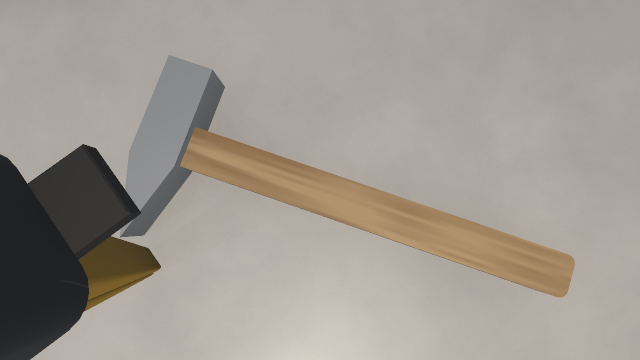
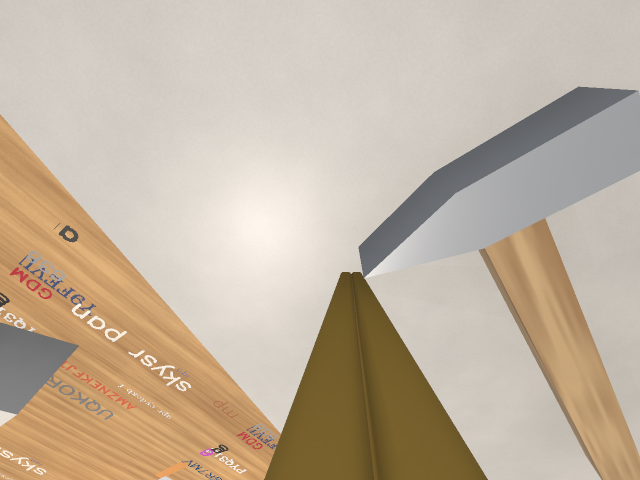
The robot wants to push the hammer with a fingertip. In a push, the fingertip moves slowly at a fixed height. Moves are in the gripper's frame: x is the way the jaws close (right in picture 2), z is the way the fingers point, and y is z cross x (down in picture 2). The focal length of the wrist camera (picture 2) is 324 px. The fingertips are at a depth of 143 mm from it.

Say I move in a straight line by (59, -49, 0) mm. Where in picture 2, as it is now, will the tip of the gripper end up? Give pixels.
(517, 172)

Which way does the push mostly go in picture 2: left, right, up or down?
right

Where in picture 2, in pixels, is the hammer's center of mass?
(510, 216)

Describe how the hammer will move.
It slides, and turns clockwise by about 30° (seen from above).

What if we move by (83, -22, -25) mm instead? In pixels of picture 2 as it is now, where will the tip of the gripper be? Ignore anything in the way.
(606, 273)

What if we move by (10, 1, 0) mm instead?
(373, 285)
